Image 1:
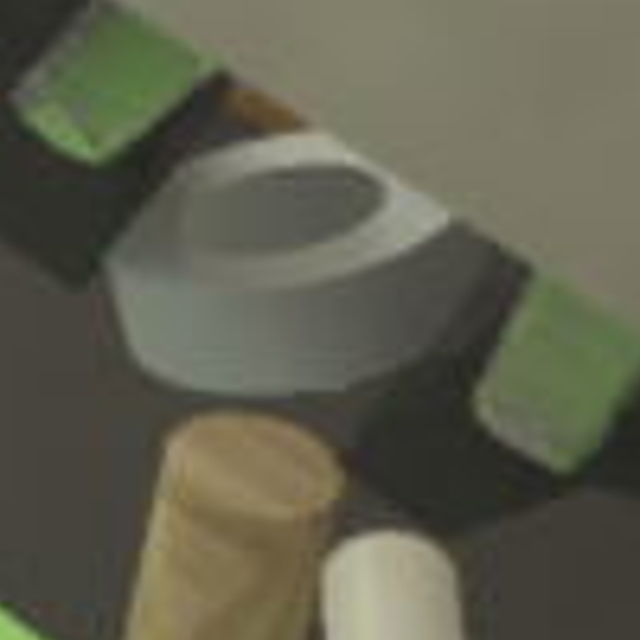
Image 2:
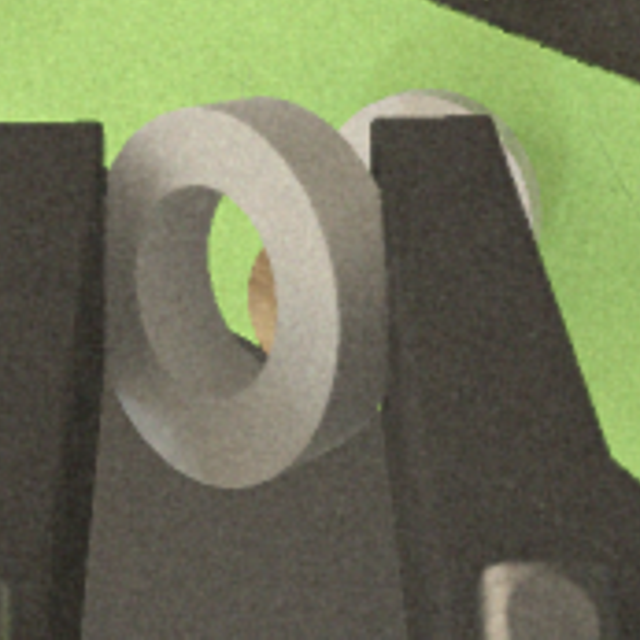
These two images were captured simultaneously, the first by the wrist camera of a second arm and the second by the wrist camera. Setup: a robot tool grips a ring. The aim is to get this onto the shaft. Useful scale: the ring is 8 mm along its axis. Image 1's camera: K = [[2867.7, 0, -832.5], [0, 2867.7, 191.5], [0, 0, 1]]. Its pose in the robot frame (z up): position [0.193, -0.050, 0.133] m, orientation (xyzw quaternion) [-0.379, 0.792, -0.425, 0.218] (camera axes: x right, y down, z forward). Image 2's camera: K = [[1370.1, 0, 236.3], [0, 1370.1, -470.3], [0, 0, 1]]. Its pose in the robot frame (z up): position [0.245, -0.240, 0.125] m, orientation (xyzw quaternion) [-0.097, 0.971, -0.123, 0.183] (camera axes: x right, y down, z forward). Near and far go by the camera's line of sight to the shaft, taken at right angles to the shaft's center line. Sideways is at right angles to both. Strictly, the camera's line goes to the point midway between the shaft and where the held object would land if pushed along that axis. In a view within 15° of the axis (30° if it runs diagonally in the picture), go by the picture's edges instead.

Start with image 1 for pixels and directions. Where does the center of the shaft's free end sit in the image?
(253, 464)
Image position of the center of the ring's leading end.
(305, 310)
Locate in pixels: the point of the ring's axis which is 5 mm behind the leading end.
(291, 246)
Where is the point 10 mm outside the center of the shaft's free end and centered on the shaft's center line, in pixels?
(280, 348)
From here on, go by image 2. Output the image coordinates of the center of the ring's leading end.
(275, 267)
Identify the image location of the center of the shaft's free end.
(316, 301)
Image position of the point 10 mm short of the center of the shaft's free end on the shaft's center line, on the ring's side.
(278, 333)
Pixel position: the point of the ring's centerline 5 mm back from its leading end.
(231, 280)
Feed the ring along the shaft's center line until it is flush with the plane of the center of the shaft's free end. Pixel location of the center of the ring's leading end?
(315, 239)
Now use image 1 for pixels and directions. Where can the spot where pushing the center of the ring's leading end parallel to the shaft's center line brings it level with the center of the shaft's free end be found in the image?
(276, 432)
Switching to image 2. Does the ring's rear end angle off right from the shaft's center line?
no
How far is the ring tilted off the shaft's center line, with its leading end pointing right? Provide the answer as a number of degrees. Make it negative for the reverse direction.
22
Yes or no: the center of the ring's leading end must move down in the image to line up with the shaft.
yes
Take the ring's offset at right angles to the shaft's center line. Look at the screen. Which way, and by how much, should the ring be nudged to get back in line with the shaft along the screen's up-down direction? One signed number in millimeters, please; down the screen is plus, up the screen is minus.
+4.5 mm
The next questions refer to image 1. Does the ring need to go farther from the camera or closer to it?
Closer to the camera, by 4.4 mm.
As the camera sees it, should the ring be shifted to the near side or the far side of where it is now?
the near side
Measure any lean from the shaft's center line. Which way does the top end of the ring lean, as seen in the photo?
Left
